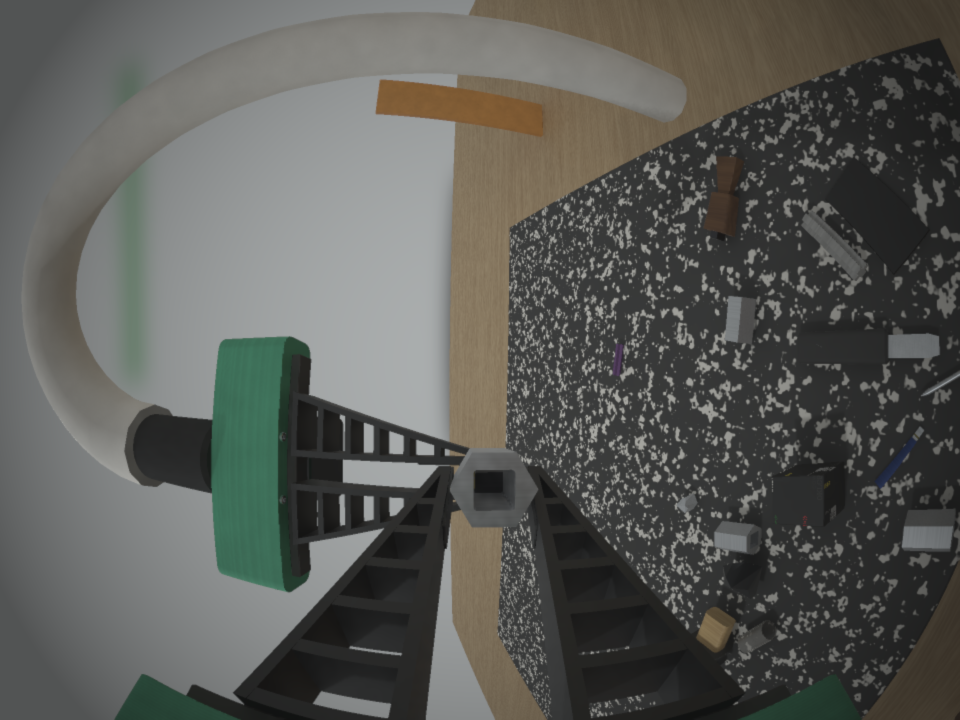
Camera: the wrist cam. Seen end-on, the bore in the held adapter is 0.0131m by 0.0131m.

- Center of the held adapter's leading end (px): [487, 477]
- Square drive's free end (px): [490, 487]
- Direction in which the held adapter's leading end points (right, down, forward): [-0.04, 0.19, 0.98]
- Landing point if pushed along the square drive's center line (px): [486, 477]
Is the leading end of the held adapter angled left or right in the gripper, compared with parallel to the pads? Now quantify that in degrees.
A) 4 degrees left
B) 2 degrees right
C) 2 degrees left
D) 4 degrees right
A
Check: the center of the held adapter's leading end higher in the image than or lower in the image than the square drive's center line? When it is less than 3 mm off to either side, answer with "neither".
Higher
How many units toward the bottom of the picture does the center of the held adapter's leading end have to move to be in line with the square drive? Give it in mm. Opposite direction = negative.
4.3
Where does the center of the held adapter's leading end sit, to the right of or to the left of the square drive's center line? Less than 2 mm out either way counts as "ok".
ok
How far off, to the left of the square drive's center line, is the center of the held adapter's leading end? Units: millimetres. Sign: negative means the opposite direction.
1.5
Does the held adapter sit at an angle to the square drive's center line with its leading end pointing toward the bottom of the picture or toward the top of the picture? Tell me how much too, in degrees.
0 degrees
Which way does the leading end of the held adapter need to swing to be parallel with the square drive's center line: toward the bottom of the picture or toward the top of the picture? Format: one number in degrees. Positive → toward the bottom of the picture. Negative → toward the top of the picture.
0
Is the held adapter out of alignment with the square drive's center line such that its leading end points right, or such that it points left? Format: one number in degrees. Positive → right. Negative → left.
-2
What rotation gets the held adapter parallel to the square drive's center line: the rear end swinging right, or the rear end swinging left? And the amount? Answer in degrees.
2 degrees left
